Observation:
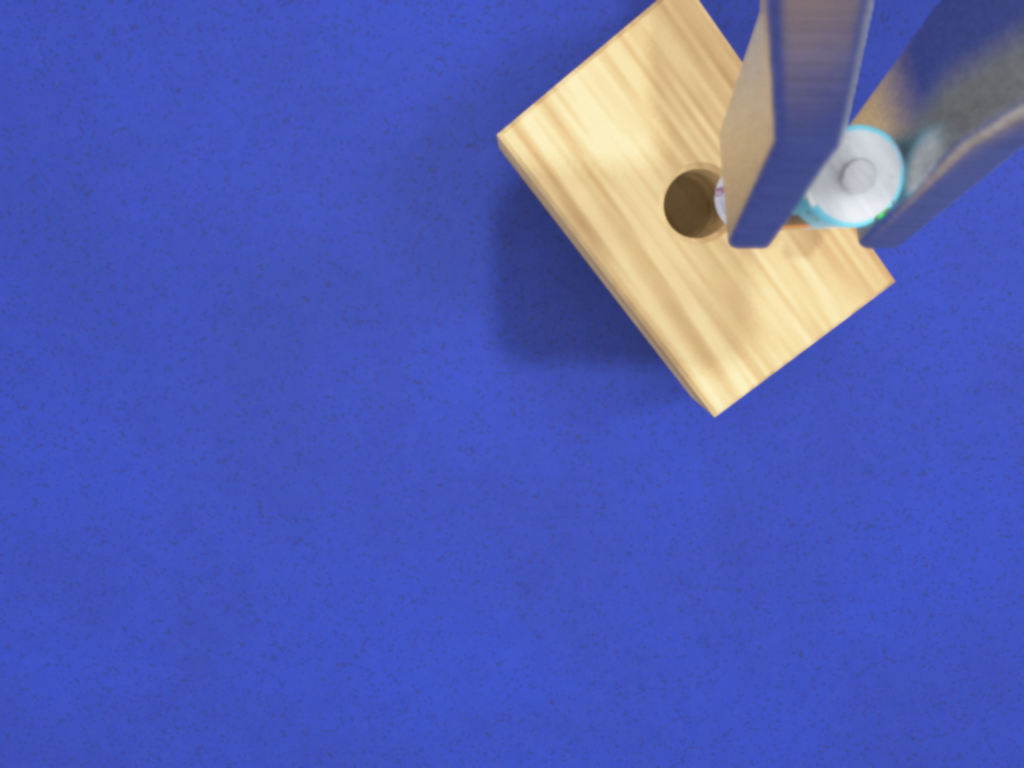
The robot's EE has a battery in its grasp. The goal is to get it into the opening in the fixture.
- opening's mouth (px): (698, 203)
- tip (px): (748, 196)
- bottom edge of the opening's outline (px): (697, 238)
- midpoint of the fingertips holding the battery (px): (808, 187)
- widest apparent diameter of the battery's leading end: 72 px
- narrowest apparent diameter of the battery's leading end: 67 px
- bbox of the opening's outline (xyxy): [664, 168, 733, 238]
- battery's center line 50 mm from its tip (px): (855, 176)
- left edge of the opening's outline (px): (664, 203)
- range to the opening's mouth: 19.3 cm
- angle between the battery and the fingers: 27°
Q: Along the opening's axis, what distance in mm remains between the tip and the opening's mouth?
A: Unclear from nearly end-on: about 23 to 43 mm. A side view would help.
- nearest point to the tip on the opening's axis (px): (728, 197)
